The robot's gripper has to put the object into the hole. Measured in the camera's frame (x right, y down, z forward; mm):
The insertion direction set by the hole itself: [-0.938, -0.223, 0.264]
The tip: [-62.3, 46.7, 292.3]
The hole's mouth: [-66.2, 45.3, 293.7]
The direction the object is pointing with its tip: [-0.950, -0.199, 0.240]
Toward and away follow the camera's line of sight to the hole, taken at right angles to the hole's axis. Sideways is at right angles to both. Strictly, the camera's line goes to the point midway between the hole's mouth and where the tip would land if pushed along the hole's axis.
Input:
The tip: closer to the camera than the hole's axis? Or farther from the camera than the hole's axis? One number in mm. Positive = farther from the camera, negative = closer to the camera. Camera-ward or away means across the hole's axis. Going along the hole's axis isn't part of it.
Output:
-0.2
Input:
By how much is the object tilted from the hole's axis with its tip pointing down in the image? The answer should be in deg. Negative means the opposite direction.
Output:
2
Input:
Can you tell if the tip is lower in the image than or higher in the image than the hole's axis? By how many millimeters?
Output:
0.5 mm lower
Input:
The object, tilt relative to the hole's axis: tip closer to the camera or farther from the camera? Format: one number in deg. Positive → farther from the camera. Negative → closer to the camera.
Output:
-1
